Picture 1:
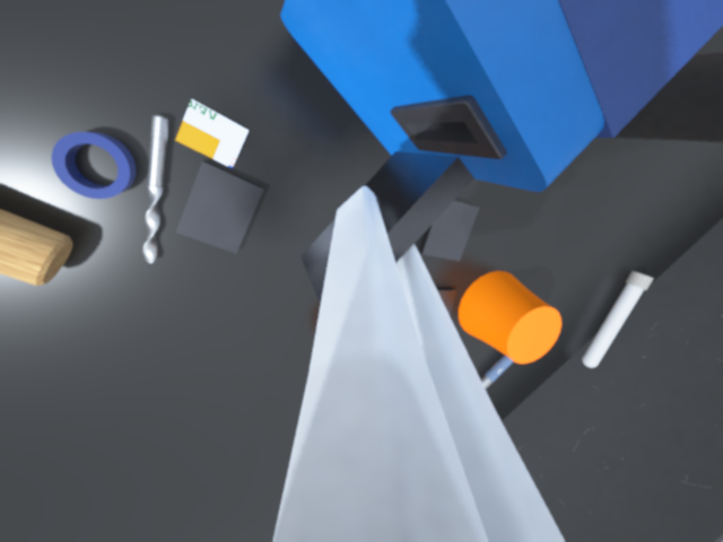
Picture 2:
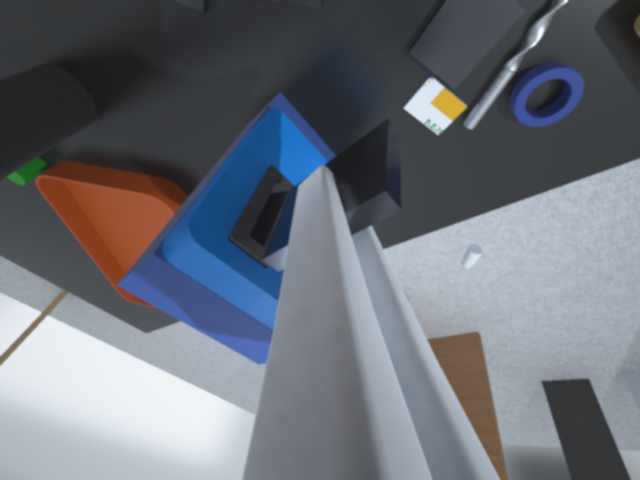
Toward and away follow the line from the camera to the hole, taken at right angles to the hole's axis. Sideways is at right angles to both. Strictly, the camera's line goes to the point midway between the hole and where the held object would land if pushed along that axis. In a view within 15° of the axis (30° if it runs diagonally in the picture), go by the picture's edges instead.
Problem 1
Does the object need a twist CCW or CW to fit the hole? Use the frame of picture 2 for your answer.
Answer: It needs a 2° twist CW.

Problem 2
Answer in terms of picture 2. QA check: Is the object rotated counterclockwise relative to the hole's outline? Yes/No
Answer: Yes

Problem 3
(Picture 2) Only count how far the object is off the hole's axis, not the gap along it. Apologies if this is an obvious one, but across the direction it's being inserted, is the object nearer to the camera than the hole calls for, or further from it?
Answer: nearer

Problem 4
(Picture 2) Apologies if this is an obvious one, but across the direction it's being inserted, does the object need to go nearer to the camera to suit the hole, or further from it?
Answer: further

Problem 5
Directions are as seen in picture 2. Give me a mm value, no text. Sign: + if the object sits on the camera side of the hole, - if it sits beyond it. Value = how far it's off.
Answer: 14

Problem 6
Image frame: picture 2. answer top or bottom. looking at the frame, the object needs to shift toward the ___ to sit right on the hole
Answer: top

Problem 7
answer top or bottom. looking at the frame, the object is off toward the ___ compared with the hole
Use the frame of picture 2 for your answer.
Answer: bottom
